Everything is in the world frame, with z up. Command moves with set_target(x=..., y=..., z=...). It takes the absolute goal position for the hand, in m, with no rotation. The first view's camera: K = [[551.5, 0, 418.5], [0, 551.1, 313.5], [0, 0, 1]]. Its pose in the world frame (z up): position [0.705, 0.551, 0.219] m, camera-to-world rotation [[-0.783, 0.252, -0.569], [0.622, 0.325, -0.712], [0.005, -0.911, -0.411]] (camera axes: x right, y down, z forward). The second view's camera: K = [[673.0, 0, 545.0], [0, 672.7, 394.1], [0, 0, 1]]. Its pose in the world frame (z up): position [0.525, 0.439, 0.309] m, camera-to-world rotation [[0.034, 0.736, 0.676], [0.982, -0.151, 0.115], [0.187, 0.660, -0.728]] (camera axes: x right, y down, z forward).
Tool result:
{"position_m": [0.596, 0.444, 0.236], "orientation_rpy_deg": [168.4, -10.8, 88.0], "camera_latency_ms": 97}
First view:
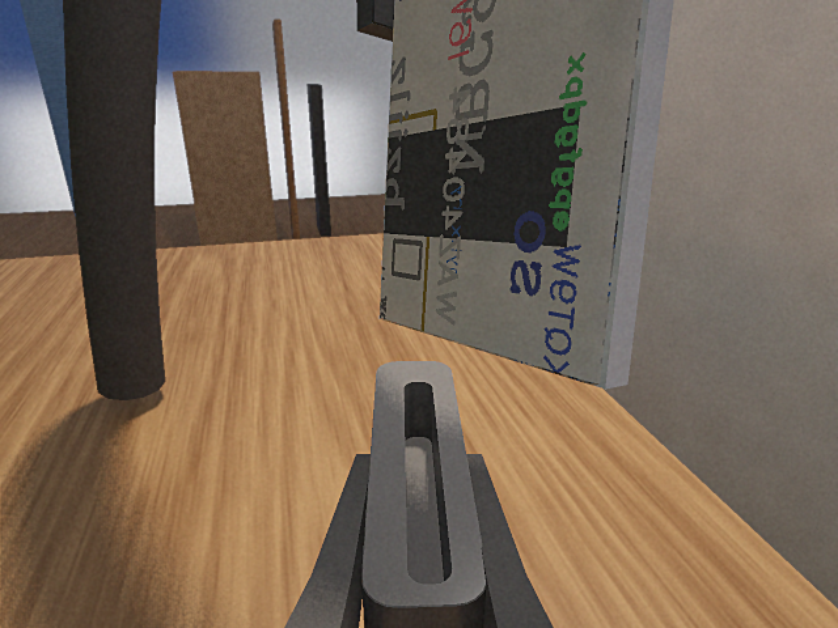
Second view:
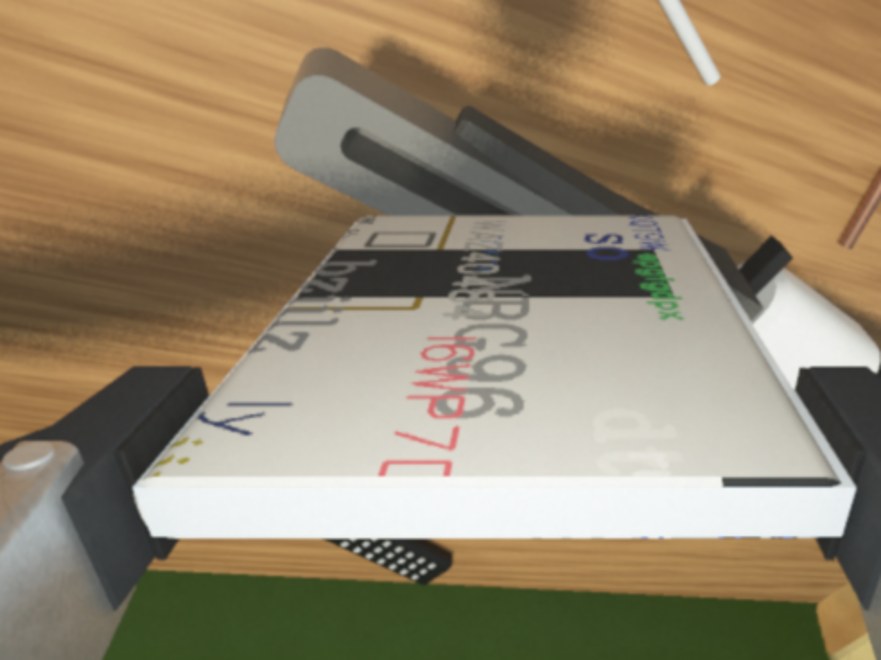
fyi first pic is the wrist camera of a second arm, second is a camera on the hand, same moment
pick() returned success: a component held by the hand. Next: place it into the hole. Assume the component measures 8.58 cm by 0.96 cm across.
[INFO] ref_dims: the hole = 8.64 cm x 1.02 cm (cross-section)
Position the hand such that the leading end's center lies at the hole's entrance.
set_target(x=0.606, y=0.435, z=0.198)

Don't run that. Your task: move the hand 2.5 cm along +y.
set_target(x=0.596, y=0.469, z=0.236)
